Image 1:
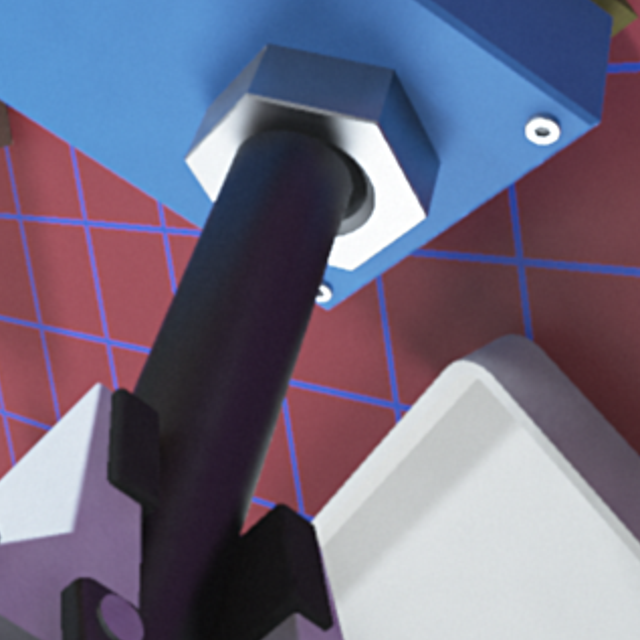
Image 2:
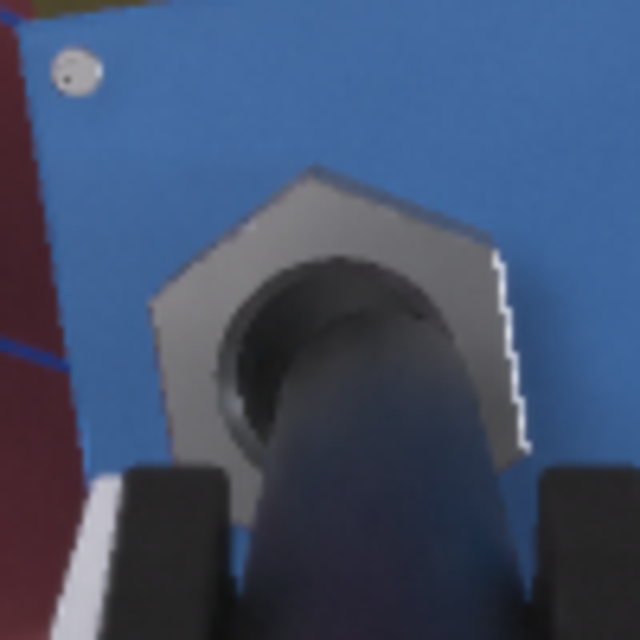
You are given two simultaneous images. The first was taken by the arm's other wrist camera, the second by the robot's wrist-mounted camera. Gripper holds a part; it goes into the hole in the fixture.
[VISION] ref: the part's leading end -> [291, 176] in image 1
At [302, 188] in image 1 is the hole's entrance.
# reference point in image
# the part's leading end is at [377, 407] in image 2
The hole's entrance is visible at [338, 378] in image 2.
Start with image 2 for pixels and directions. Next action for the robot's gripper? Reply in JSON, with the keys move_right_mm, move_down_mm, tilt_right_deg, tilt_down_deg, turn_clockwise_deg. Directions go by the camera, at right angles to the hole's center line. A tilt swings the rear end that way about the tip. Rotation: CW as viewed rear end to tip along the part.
{"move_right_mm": -3.7, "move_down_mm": -2.3, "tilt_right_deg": 0, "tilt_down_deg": 0, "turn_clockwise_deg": 0}
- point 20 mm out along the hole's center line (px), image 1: [267, 287]
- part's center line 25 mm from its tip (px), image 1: [243, 304]
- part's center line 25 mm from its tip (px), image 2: [379, 480]
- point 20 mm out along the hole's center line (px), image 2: [332, 431]
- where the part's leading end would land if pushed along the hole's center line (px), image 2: [378, 403]
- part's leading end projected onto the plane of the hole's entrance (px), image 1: [294, 167]

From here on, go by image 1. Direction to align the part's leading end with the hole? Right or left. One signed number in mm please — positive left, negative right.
-2

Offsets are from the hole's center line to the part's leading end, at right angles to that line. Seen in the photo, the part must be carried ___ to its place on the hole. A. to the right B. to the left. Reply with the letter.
A
